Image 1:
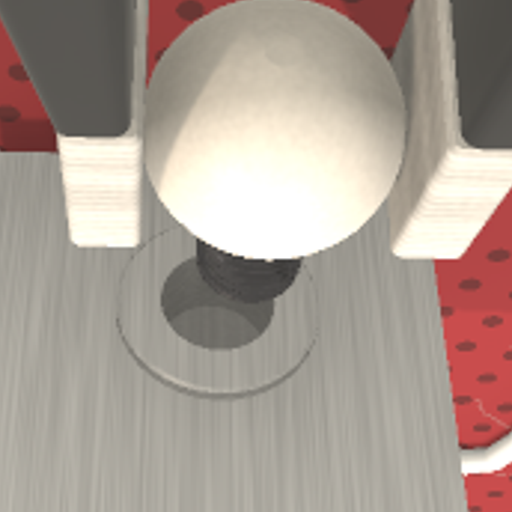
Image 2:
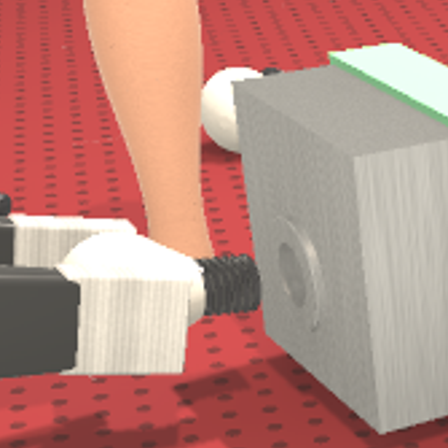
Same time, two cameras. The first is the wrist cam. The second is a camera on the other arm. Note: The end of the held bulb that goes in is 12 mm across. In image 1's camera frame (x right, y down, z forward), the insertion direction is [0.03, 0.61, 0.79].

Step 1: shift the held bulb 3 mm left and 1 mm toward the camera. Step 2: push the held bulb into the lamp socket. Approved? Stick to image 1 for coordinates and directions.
No. Swing the held bulb's rear end 7° away from the camera, pivoting on its leading end. Then make that move, and push it straight in.
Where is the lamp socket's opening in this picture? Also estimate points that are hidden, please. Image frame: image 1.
[217, 300]
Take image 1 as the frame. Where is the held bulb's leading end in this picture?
[248, 257]
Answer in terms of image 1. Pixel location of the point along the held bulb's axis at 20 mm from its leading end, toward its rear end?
[264, 165]
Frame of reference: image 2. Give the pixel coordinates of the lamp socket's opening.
[291, 275]
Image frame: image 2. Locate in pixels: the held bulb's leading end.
[251, 282]
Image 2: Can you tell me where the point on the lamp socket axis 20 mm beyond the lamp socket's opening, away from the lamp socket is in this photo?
[198, 296]
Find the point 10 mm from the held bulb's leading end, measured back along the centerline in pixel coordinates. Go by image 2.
[203, 287]
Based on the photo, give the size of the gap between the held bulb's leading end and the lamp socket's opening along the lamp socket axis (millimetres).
8
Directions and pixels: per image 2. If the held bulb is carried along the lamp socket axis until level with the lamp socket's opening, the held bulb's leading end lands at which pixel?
[286, 274]
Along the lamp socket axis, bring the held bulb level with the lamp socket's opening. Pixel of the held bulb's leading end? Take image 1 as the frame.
[242, 295]
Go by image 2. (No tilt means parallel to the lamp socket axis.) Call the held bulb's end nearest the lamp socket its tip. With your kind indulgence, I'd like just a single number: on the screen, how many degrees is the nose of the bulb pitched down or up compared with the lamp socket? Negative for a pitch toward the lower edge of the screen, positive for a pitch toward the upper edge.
-6°
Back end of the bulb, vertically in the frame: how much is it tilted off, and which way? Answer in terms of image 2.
6°, up
